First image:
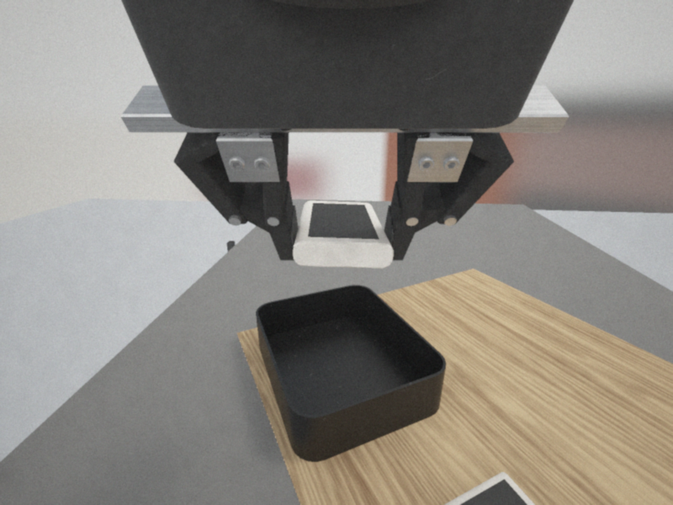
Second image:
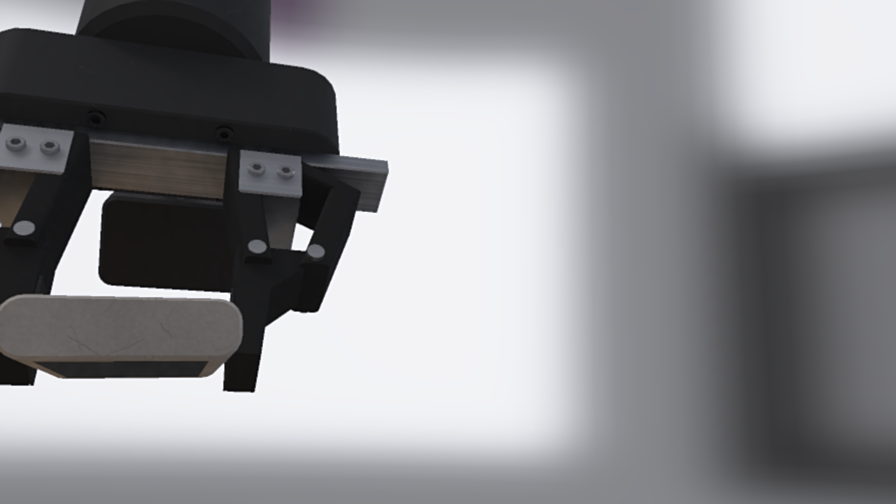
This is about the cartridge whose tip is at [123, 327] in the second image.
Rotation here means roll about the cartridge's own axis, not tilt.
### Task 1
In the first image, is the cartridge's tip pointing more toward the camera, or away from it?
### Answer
away
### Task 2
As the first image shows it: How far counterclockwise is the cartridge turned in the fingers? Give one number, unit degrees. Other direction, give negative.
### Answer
-2.6
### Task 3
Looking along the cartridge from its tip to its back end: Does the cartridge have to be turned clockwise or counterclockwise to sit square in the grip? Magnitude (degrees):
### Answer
clockwise, 2.6°
